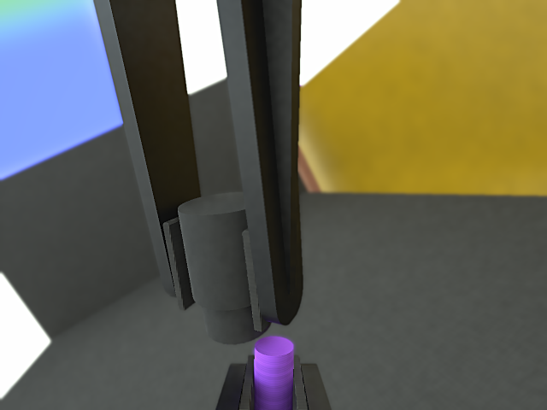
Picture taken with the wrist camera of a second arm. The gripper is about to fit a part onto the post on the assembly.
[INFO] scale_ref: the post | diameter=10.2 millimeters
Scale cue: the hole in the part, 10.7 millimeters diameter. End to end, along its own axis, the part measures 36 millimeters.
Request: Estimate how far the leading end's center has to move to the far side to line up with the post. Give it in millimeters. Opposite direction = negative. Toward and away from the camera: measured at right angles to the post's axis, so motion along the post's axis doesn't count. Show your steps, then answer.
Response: Leading end at (239, 322), post at (274, 345)
Gap along the axis ≈ 2.1 mm
Pushed straight on, it lands at (239, 329)
Its miss has a component of 16.0 px to the far side
Scale that way ≈ 1.77 px/mm
Offset = 16.0 / 1.77 = 9.0 mm
Answer: -9.0
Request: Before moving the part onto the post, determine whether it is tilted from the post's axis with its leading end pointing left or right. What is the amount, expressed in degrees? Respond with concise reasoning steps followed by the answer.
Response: Leading end at (239, 322)
30 mm back along its center line: (225, 224)
If it were straight, that would be at (239, 219)
The difference has a component of 12.6 px left
At about 3.7 px/mm, that's 12.6 / 3.7 = 3.4 mm
Its back end leans asin(3.4 / 30) = 7° that way, so its leading end points right
Answer: Right, 7 degrees
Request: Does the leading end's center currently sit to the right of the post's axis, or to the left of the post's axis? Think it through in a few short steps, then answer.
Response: Leading end at (239, 322), post at (274, 345)
Gap along the axis ≈ 2.1 mm
Pushed straight on, it lands at (239, 329)
Its miss has a component of 34.9 px left
Scale that way ≈ 3.65 px/mm
Offset = 34.9 / 3.65 = 9.6 mm
Answer: Left
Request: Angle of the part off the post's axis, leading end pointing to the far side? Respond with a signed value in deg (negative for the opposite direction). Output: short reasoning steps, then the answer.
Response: If it were straight, the part would be seen about 66° from end-on
It's seen about 56° from end-on
Its back end leans 66 - 56 = 10° to the near side, so its leading end points to the far side
Answer: 10
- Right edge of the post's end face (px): (293, 345)
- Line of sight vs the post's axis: 62 degrees
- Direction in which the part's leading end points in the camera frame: [0.09, 0.96, 0.25]
